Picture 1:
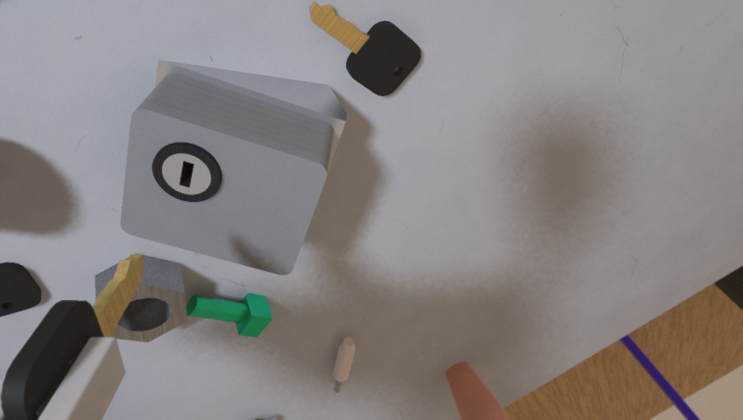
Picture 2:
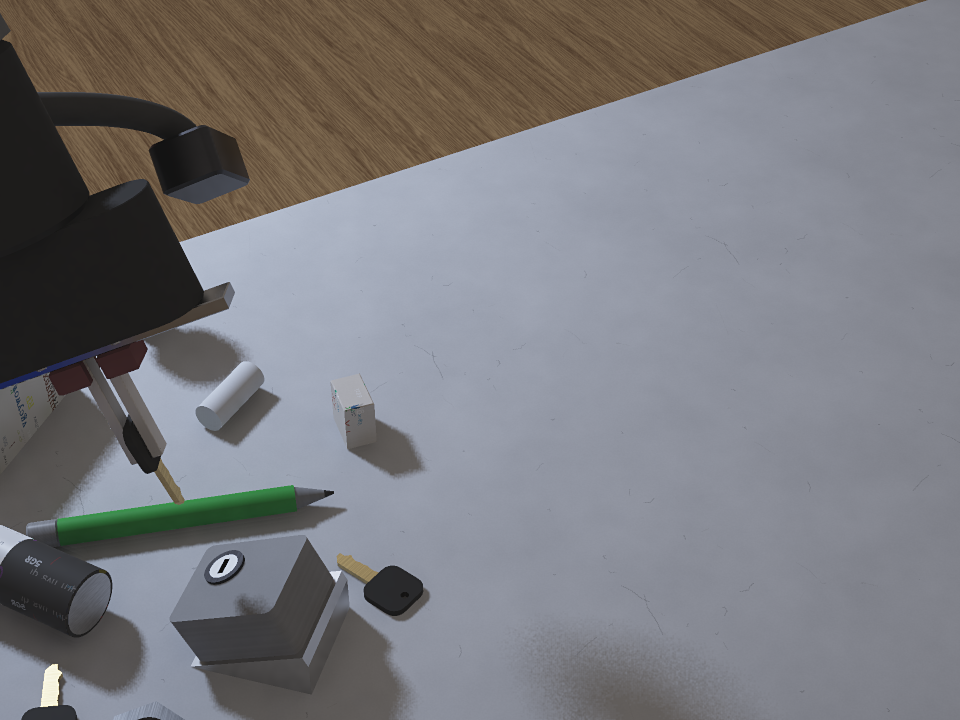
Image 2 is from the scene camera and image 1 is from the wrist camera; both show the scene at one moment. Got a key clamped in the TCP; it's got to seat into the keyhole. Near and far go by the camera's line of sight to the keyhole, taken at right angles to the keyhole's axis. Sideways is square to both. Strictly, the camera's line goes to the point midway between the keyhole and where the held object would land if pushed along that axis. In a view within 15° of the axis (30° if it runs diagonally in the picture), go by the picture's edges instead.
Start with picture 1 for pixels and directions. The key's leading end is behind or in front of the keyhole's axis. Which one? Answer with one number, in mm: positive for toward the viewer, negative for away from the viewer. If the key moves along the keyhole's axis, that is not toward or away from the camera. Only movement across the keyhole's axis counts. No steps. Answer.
1.5

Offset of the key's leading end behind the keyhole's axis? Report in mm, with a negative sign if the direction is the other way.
-1.5

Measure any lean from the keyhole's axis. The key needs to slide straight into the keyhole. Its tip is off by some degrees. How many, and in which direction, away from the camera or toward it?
2.6 degrees, away from the camera.

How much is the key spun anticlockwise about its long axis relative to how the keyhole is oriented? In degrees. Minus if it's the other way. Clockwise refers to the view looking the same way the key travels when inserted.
19.0

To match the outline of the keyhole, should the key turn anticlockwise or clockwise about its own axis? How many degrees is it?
19.0 degrees clockwise
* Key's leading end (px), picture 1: (137,258)
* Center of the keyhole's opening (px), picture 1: (186,174)
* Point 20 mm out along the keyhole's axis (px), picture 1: (163,214)
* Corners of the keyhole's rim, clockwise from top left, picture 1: (183,160), (194,163), (189,187), (179,184)
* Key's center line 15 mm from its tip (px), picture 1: (110,302)
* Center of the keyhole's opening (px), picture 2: (223,566)
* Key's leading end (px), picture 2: (181,502)
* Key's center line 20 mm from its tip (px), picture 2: (159,468)
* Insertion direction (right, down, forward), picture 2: [0.40, 0.76, 0.52]
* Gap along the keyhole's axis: 39.2 mm
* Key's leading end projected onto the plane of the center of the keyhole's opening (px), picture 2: (224,563)
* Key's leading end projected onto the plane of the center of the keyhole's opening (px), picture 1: (187,170)
